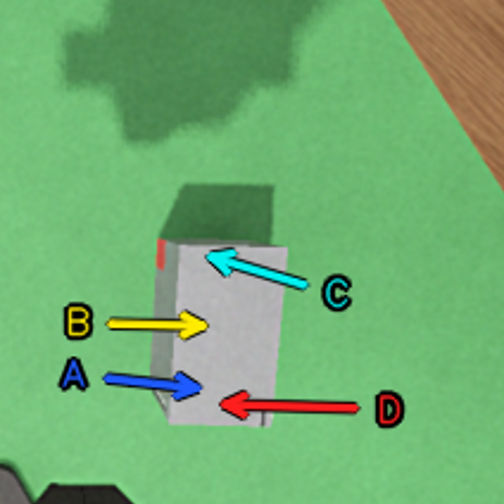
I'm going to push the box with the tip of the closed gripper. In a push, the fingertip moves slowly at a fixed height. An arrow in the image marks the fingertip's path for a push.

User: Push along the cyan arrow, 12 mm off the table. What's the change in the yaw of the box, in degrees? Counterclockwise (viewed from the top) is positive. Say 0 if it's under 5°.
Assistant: 43
